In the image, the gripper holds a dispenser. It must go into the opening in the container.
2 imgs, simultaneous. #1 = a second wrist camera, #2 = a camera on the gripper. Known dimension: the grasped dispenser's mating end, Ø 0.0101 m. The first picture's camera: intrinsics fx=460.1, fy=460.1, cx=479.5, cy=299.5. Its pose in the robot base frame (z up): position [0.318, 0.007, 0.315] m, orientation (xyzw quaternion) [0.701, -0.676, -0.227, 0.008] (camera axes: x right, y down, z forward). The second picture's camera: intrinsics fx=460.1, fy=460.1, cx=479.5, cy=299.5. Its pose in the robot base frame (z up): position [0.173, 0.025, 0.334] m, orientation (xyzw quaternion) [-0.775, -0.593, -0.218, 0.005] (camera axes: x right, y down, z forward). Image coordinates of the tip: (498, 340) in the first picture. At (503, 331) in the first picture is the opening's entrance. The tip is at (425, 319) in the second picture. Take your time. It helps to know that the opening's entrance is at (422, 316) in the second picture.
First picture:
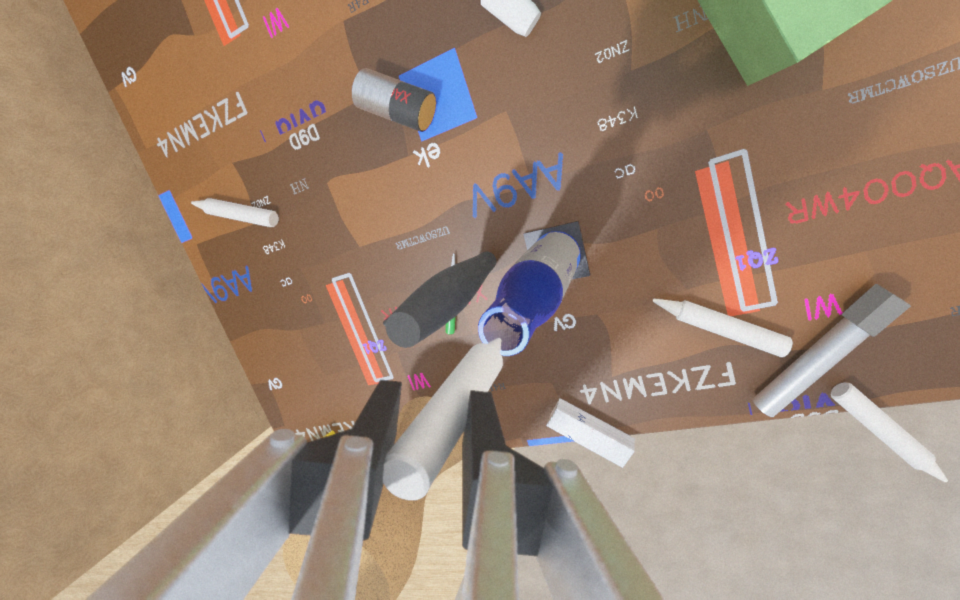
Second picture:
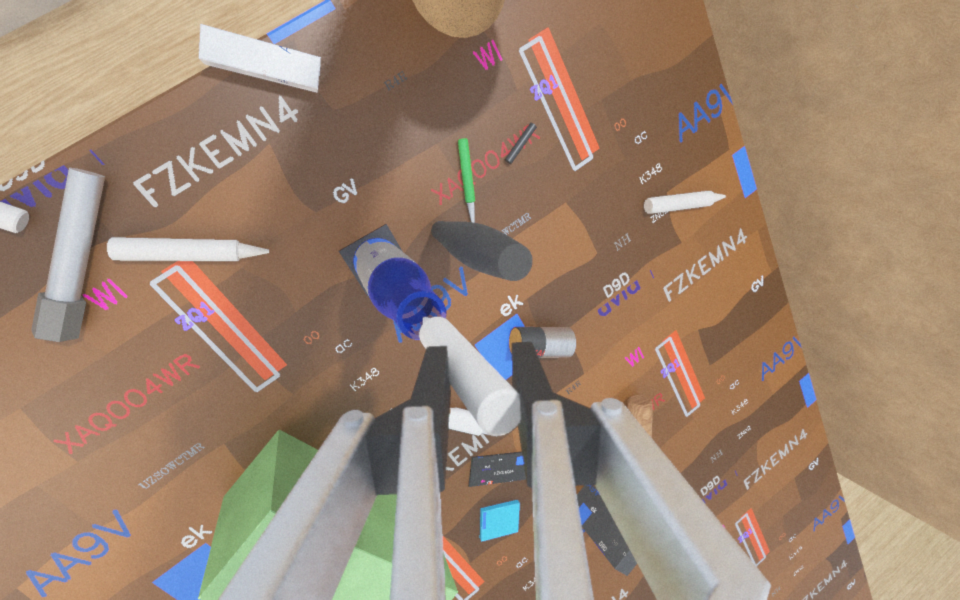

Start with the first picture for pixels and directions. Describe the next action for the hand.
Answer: It's lined up and straight, so slide it straight in.
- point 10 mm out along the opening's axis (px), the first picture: (496, 341)
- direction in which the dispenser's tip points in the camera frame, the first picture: [0.31, -0.31, 0.90]
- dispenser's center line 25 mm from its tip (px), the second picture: (440, 338)
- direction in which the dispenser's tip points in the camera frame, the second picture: [-0.35, -0.25, 0.90]
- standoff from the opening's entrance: 7.0 mm
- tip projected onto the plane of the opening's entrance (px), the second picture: (421, 314)
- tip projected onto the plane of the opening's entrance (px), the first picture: (503, 333)
